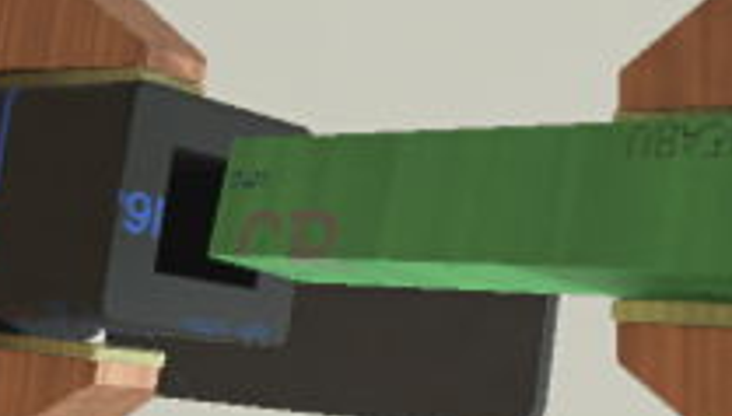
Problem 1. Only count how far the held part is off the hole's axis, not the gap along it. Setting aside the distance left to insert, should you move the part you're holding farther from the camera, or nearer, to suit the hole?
Farther

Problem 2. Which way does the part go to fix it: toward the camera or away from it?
Away from the camera, 4.3 mm.

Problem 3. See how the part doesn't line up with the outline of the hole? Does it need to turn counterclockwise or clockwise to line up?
counterclockwise

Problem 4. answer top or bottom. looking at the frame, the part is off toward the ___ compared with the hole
top

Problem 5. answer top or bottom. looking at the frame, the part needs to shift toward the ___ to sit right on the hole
bottom

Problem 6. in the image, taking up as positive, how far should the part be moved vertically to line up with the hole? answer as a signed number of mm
-0.7 mm

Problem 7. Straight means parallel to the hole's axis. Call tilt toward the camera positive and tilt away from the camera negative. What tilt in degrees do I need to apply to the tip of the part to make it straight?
+2°

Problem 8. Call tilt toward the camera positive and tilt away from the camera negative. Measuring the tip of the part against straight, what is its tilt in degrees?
-2°

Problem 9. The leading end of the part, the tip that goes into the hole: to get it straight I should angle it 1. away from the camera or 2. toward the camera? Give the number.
2
